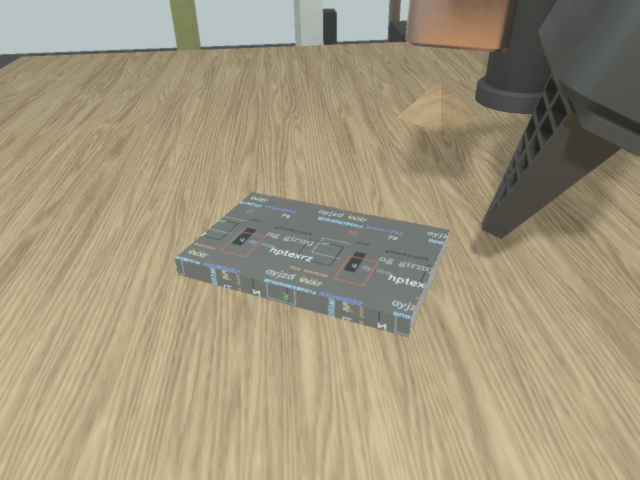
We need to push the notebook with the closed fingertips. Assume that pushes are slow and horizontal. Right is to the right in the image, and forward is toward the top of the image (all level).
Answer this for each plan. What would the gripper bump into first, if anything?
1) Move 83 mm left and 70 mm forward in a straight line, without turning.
Nothing
